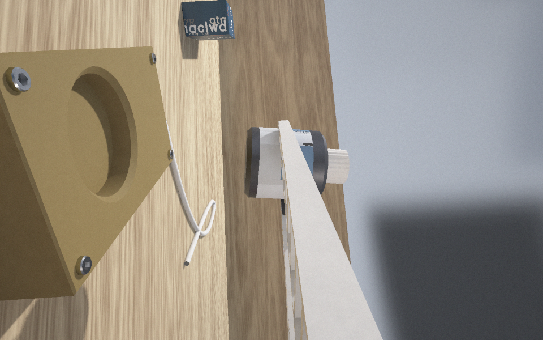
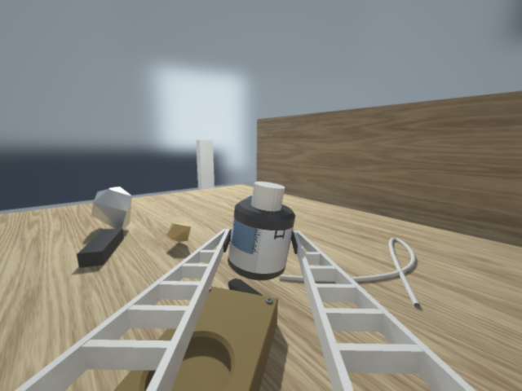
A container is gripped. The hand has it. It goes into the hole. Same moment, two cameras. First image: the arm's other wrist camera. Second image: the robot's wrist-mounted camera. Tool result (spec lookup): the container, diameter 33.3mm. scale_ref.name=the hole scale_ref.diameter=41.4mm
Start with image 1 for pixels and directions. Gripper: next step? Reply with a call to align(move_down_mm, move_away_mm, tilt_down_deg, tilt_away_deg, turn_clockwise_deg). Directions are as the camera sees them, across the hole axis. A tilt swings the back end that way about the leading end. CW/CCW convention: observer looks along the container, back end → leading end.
align(-13.3, -38.6, -6, -5, 0)
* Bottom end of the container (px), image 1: [245, 161]
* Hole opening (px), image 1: [110, 136]
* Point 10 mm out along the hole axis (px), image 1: [139, 134]
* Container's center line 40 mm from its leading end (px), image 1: [327, 165]
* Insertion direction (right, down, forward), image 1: [-1.00, 0.06, -0.02]
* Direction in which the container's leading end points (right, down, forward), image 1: [-0.99, -0.05, -0.11]
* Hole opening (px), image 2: [190, 366]
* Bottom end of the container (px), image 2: [256, 265]
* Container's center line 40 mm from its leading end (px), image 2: [267, 199]
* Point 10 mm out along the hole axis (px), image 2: [189, 351]
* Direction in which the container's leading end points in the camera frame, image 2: [-0.16, 0.96, 0.21]
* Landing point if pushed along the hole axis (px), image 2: [255, 328]
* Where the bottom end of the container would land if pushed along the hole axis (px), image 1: [153, 167]

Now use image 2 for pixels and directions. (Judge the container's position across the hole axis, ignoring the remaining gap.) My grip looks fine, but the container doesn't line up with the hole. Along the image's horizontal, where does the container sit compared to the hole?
To the right of it.
